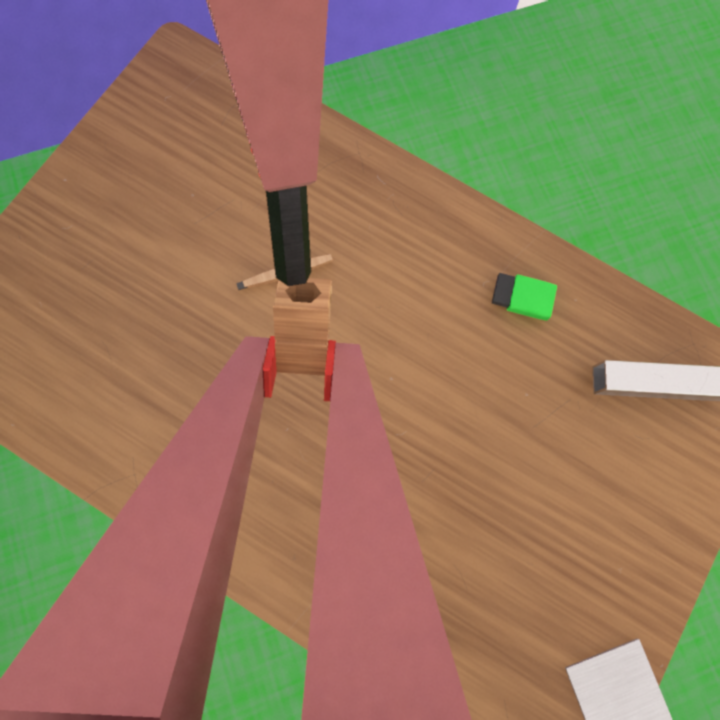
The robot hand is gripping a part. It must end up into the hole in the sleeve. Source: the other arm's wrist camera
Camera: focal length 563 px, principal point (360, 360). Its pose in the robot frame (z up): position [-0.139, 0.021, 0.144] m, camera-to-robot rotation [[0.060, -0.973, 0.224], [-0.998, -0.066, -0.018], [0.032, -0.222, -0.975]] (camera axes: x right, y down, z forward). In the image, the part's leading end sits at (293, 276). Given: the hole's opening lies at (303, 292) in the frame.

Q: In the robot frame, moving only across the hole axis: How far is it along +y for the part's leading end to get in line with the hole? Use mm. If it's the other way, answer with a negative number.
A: -2.4
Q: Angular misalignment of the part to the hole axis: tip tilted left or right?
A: right
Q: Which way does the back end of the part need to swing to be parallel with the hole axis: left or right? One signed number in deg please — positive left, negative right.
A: -3
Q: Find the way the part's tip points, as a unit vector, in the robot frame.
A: [-0.50, -0.04, -0.87]
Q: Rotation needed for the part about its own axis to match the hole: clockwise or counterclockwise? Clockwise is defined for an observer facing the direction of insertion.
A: clockwise
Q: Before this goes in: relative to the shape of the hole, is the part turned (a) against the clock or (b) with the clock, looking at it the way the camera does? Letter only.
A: a
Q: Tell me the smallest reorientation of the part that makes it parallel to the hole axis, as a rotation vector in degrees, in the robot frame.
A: [2, 1, -1]
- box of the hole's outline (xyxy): [285, 281, 320, 302]
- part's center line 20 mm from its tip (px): (288, 211)
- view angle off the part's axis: 51°
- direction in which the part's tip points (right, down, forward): [-0.02, 0.68, 0.73]
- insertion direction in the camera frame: [-0.07, 0.69, 0.72]
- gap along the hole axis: 6.4 mm
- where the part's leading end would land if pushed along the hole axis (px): (294, 295)
